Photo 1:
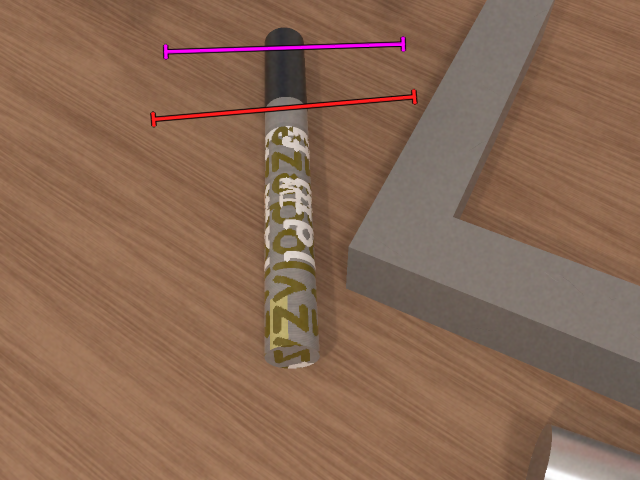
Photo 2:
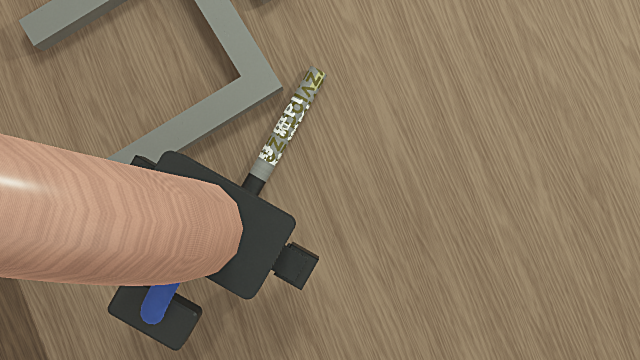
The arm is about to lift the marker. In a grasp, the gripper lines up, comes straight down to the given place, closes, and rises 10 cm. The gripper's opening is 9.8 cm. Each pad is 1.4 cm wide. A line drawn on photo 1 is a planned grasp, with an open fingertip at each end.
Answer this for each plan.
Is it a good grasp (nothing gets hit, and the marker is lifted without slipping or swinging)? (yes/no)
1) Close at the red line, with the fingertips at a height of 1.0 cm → no
